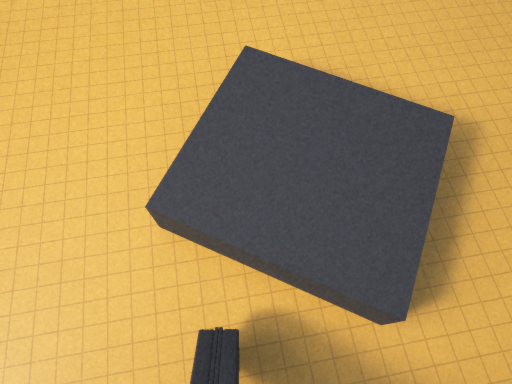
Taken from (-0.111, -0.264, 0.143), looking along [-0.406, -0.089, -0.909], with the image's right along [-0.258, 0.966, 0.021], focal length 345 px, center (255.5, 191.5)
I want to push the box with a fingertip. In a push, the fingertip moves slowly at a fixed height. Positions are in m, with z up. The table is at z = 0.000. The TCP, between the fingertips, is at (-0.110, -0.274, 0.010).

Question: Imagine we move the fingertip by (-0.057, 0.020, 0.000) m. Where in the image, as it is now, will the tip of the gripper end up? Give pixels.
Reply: (306, 213)

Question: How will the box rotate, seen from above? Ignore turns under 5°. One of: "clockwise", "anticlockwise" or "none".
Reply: anticlockwise

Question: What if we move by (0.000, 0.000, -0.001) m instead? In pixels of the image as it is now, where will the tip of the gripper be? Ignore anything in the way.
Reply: (220, 344)

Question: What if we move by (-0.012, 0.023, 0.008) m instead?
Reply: (292, 327)
